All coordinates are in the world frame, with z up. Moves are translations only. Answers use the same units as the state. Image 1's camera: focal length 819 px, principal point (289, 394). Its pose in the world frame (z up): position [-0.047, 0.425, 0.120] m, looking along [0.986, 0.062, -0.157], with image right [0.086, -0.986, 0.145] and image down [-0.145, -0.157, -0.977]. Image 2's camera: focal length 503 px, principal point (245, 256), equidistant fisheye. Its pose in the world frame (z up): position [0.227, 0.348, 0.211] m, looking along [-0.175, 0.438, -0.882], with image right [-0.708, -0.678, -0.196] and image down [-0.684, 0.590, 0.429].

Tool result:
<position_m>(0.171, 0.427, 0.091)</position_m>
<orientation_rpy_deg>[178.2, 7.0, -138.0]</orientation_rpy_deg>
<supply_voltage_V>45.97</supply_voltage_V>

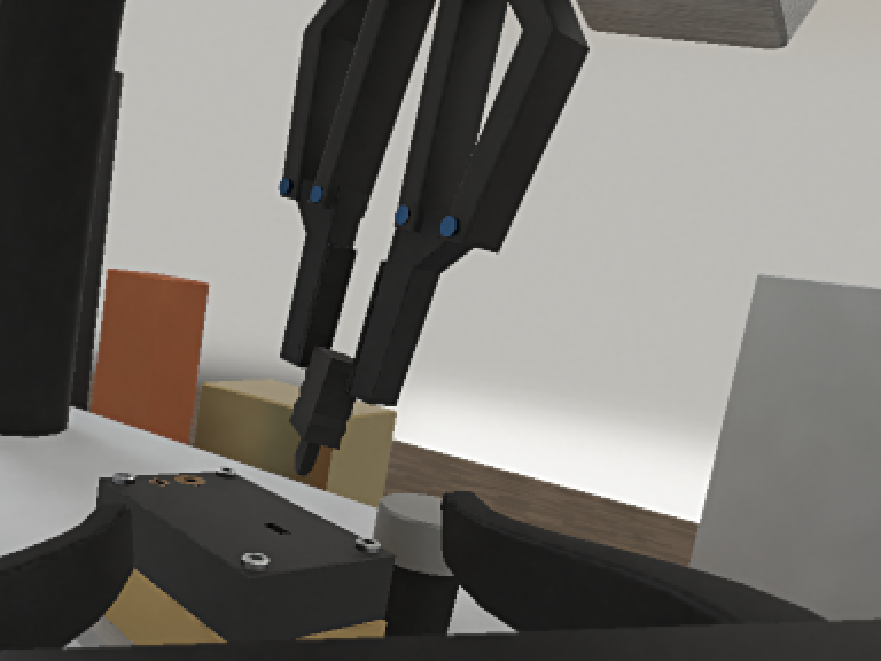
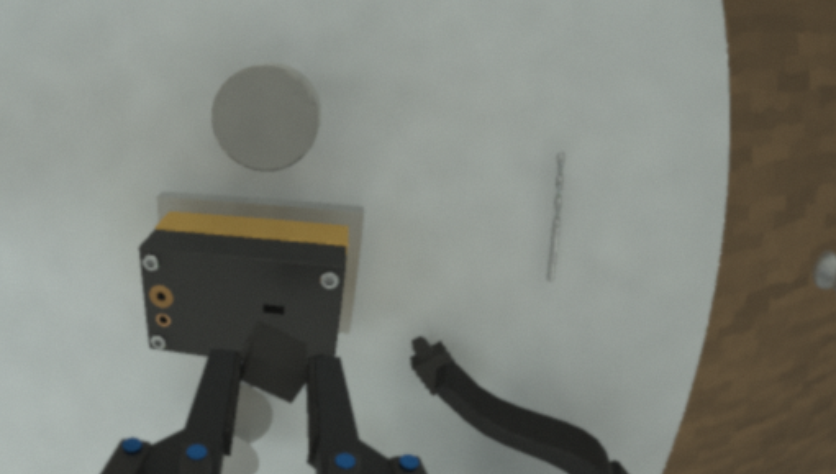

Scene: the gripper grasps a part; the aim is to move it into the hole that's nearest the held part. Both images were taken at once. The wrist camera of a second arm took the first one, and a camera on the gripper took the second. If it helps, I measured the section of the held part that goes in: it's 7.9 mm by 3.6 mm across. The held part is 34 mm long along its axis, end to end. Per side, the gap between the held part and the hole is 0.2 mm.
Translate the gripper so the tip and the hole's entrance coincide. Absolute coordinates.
(0.172, 0.431, 0.074)
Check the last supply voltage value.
45.97 V
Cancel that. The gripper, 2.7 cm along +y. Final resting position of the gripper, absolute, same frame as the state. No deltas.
(0.171, 0.454, 0.091)
